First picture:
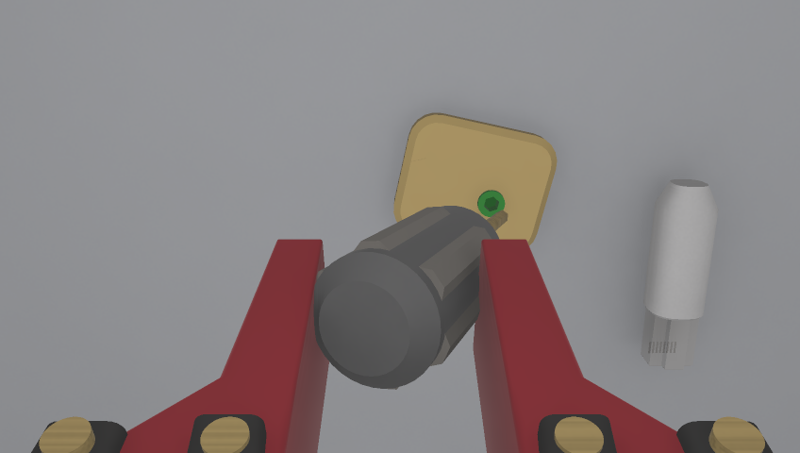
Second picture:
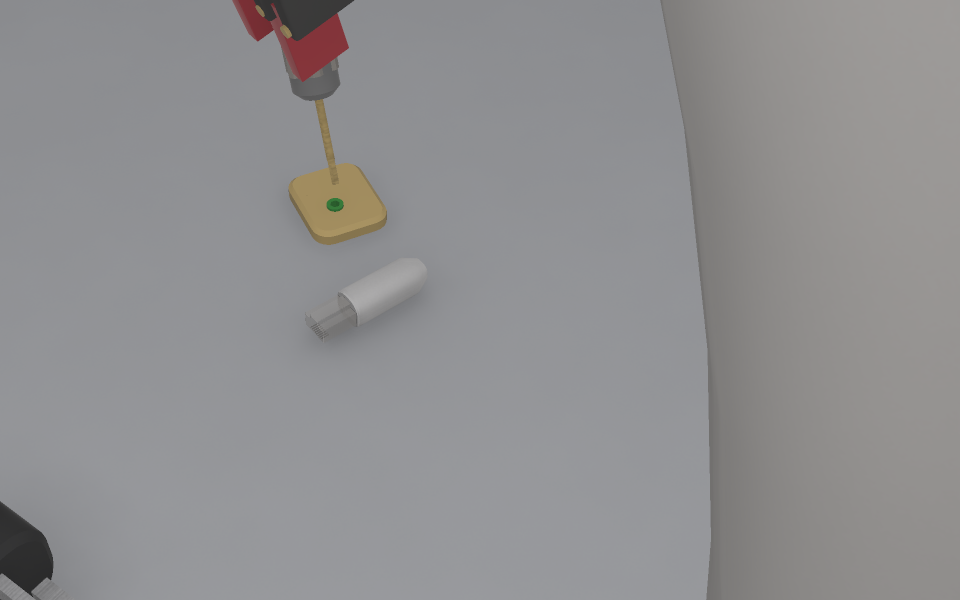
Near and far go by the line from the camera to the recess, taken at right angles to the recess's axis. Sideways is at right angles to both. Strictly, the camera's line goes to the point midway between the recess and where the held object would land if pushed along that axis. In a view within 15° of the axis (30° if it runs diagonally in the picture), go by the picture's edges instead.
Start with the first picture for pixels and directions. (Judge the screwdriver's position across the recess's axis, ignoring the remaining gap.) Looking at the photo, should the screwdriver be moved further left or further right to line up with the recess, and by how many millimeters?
Further left, 0.9 mm
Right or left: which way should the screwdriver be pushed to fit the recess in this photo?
It should be pushed to the left.
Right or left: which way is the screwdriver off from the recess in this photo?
It's off to the right.
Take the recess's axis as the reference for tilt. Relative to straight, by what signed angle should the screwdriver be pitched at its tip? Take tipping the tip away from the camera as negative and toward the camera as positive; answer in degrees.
+15°
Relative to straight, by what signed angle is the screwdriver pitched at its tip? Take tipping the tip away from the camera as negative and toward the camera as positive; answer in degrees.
-15°
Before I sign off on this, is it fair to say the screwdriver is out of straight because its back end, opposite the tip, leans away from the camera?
No
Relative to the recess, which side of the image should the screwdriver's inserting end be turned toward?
Left
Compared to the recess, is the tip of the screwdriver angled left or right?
Right.
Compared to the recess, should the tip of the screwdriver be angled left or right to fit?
Left.
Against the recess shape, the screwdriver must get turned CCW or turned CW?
CW
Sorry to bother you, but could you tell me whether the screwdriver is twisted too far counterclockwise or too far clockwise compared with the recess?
Counterclockwise
